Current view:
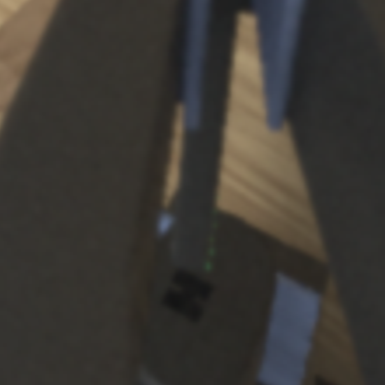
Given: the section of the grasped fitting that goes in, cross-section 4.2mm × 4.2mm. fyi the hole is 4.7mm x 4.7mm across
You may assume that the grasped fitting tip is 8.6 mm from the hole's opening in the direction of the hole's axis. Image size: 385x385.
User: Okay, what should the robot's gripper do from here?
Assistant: Turn the grasped fitting 16° clockwise, as seen from its tail end. Then push it straight in.
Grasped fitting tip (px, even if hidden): [192, 251]
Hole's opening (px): [187, 294]
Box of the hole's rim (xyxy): [162, 266, 212, 324]
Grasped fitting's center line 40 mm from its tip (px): [217, 10]
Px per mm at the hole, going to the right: 8.6
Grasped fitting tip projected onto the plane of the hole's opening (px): [188, 292]
